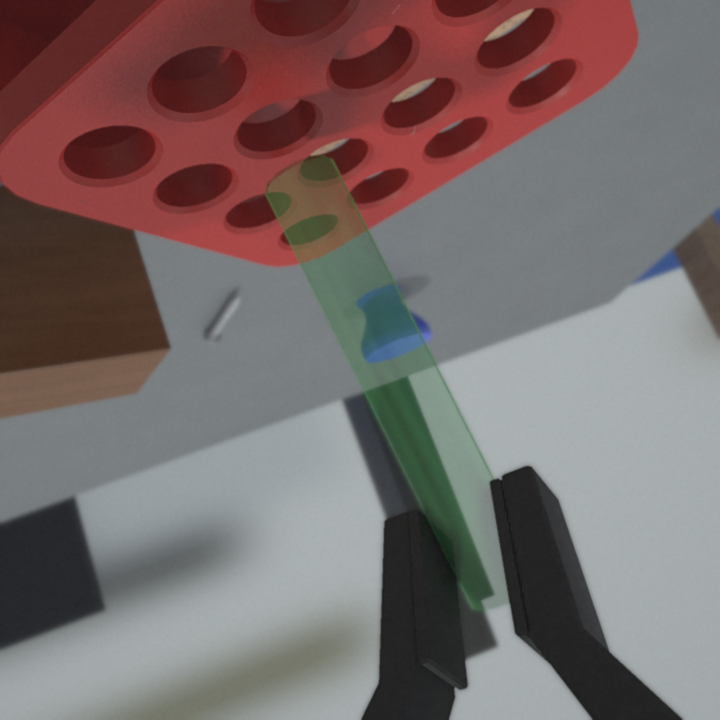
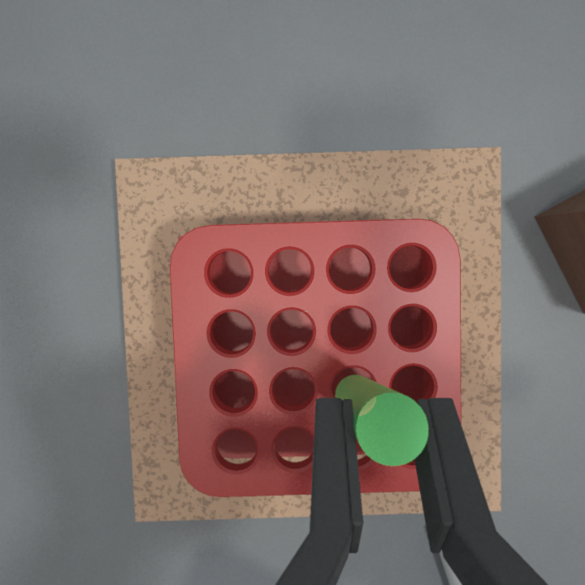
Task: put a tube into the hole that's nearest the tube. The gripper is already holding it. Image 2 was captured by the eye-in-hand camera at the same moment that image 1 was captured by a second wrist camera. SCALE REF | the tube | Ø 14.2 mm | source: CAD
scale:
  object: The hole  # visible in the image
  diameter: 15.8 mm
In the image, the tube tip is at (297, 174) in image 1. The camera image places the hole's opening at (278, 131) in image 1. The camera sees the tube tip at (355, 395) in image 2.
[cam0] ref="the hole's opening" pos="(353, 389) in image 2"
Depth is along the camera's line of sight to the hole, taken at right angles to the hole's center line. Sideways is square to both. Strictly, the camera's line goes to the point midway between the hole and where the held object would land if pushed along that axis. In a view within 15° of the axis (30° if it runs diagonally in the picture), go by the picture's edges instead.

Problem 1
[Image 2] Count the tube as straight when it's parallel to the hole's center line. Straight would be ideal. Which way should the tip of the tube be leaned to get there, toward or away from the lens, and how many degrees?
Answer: Toward the lens, 10.5°
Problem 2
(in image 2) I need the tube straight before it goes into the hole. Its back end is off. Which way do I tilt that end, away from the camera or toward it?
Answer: Away from the camera.
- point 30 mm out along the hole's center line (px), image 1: (332, 269)
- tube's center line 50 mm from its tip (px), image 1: (417, 413)
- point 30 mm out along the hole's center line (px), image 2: (363, 413)
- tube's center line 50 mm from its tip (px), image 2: (371, 410)
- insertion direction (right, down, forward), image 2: [0.00, -0.08, 1.00]
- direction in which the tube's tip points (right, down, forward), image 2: [0.03, 0.10, 0.99]
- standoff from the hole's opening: 10 mm
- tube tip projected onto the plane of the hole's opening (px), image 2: (352, 388)
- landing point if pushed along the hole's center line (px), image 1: (280, 130)
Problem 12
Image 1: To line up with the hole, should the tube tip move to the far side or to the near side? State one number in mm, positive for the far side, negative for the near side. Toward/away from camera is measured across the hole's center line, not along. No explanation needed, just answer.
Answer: 0
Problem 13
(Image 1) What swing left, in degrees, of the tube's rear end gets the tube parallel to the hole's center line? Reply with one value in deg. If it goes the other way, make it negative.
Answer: +5.5
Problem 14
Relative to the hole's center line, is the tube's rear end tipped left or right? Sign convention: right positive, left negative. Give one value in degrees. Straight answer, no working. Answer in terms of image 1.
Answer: +5.5
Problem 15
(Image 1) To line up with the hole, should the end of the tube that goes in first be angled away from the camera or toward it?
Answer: away
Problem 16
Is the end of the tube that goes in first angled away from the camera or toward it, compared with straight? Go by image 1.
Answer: toward
